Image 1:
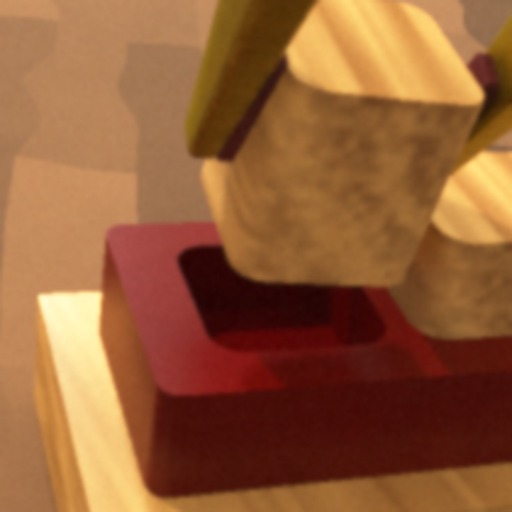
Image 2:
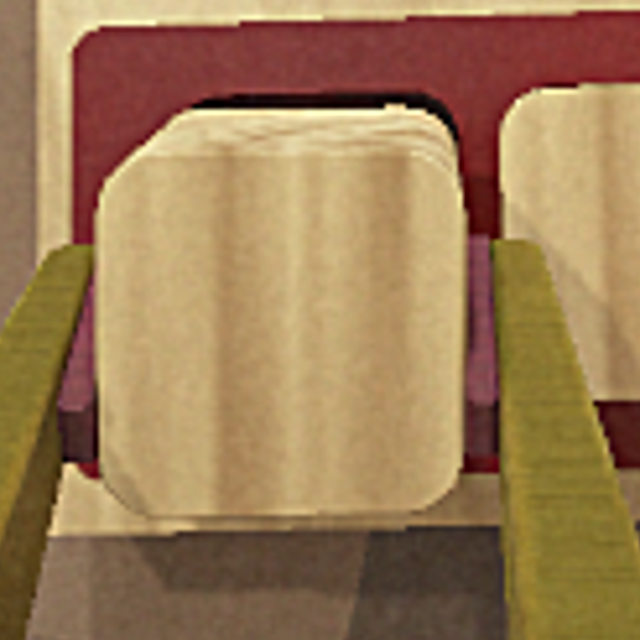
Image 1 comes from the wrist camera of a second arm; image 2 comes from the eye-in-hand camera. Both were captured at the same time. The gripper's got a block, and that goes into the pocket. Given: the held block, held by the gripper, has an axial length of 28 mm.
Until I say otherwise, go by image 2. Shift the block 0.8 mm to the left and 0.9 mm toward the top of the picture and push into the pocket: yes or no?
No. Tilt the block's rear end 5.0 deg to the left and 6.6 deg toward the top of the picture, pivoting on its leading end. Then make that move, and guide it straight in.

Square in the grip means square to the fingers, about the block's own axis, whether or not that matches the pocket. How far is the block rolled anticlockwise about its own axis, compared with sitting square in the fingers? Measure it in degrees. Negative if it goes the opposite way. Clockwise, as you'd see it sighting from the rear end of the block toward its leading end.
-0.2
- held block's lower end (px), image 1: x=300, y=224
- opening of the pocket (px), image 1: x=279, y=292
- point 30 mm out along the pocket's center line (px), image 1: x=315, y=104
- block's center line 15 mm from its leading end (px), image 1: x=333, y=134
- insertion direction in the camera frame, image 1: [-0.13, 0.80, 0.58]
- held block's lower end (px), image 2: x=305, y=259
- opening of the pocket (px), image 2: x=316, y=239
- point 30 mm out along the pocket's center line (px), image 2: x=259, y=262
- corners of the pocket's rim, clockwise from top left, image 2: x=169, y=96, x=459, y=88, x=466, y=386, x=171, y=393
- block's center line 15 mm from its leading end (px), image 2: x=294, y=295
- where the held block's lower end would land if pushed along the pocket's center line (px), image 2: x=325, y=250
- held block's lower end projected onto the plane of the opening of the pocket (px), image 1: x=286, y=296
